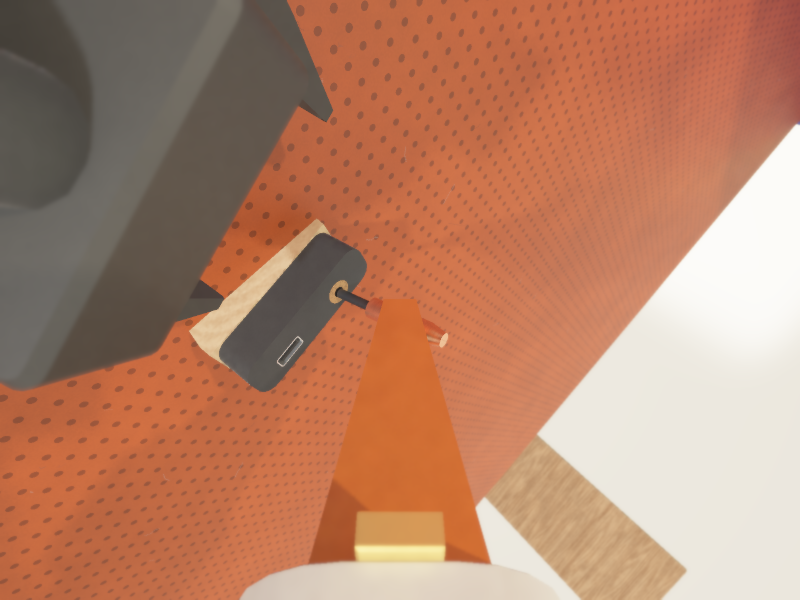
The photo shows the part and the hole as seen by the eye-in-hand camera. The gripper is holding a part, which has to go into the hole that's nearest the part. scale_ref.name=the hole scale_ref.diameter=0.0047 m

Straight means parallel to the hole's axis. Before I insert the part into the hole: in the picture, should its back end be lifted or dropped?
Dropped
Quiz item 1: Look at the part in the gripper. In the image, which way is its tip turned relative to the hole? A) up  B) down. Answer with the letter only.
B
